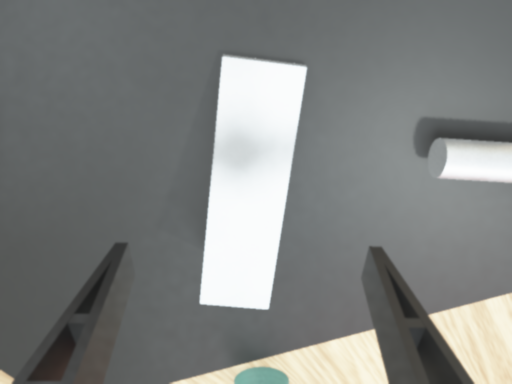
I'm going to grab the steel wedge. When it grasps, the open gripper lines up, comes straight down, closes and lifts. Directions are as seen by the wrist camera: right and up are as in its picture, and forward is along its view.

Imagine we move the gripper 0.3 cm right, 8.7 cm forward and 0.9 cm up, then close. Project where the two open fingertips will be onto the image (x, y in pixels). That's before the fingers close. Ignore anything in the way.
(191, 212) and (324, 215)

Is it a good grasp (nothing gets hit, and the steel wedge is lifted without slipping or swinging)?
Yes.

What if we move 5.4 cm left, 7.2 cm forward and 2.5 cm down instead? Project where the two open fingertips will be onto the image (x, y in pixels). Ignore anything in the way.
(62, 286) and (207, 288)

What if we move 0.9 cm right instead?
(164, 259) and (397, 262)

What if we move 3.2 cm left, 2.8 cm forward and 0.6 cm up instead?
(64, 229) and (253, 232)

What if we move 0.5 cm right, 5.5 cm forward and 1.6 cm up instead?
(183, 198) and (340, 201)
